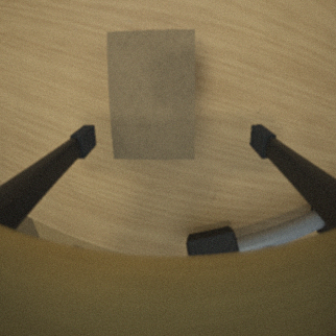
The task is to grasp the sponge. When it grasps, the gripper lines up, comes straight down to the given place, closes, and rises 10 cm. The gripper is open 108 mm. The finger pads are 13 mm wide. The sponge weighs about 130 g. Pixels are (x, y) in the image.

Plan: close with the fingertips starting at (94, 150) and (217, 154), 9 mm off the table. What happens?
It's held firmly, and lifts cleanly.
